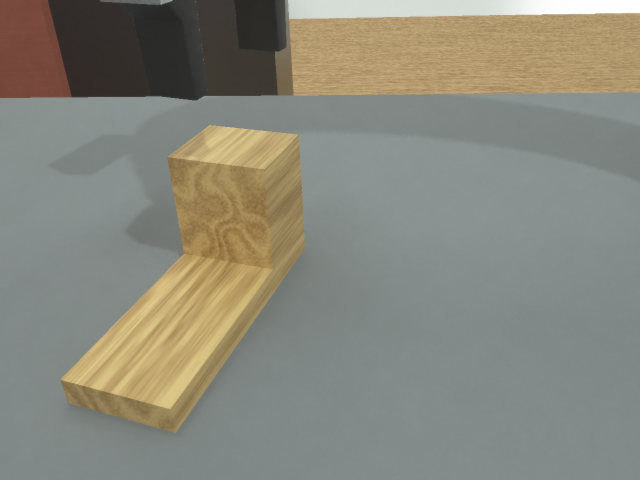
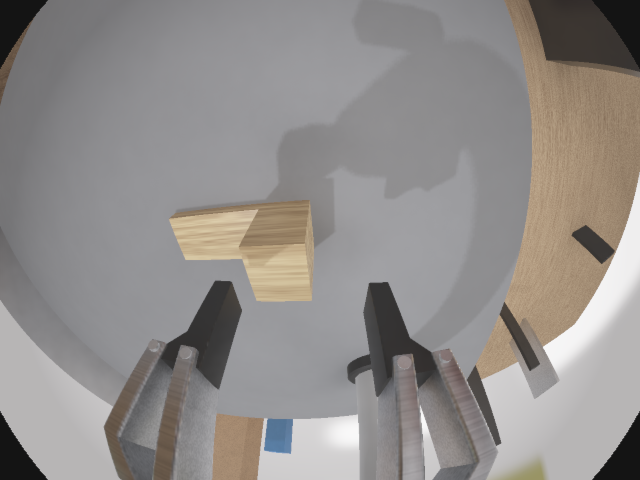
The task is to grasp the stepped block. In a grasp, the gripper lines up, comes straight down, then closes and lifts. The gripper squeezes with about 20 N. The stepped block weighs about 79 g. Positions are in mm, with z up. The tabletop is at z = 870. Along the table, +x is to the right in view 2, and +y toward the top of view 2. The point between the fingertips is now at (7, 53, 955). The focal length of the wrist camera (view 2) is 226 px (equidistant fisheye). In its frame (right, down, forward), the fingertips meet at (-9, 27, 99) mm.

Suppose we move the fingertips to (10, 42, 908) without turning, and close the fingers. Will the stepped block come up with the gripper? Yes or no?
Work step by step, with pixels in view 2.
Open fingertips: (265, 256) and (357, 256)
Their height above the table: 38 mm
Way in: a finger hits the stepped block at (260, 289).
Answer: No
